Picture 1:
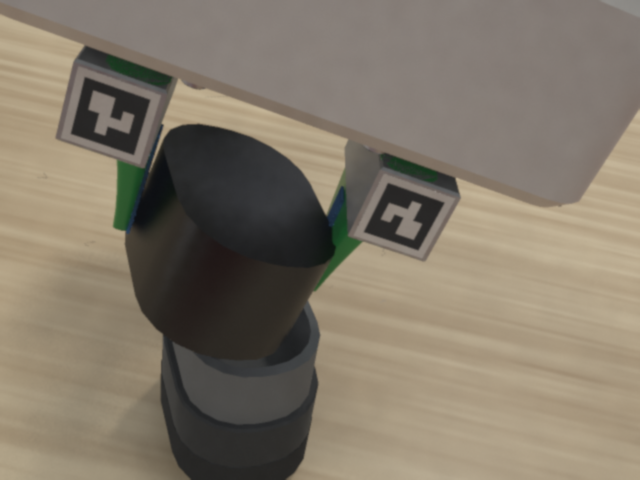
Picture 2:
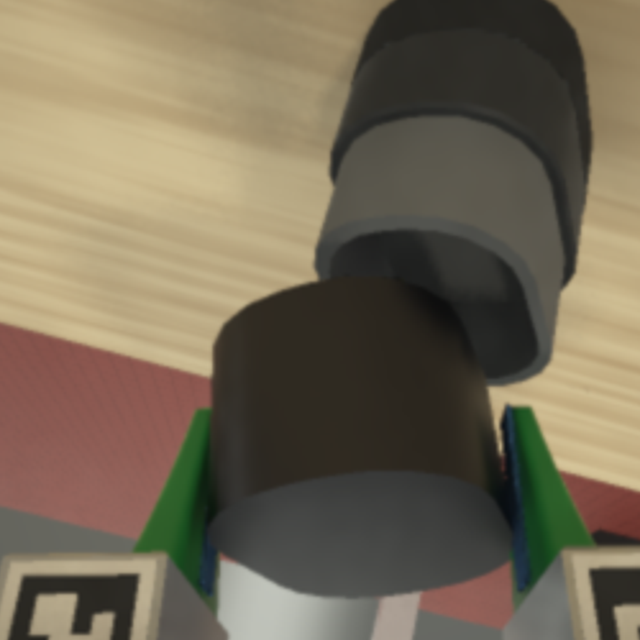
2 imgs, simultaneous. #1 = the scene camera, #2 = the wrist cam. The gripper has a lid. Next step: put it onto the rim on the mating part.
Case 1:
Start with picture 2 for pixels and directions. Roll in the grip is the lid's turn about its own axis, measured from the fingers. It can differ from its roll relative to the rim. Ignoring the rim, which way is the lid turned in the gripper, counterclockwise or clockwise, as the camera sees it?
It's turned counterclockwise in the gripper.

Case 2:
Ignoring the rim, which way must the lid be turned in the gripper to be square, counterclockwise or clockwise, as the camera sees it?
It must be turned clockwise in the gripper.

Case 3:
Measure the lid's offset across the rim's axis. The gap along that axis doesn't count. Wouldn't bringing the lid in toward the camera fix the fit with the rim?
Yes

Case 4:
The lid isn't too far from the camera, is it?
Yes, it is.

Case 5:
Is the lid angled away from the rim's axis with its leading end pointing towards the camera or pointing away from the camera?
away

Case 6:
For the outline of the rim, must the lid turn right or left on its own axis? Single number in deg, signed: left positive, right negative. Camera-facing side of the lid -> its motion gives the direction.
0.8

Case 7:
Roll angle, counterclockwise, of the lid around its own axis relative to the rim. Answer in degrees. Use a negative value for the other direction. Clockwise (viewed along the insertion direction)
-0.8

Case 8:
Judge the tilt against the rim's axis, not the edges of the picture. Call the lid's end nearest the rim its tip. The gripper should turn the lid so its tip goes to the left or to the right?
So the tip goes to the right.

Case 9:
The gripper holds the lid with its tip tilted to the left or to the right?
The tip is tilted to the left.
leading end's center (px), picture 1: (204, 281)
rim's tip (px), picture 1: (245, 305)
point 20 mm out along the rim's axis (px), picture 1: (252, 243)
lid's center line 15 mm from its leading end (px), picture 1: (229, 232)
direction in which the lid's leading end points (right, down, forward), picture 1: [-0.43, 0.76, 0.49]
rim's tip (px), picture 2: (437, 316)
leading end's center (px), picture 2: (360, 380)
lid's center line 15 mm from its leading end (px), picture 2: (367, 469)
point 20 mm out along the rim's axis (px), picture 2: (412, 435)
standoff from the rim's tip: 11 mm
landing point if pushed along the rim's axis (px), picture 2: (375, 320)
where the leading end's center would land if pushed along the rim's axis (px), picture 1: (202, 314)

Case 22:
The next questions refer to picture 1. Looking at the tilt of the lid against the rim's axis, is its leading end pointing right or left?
left

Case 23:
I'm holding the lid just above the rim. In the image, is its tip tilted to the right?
No
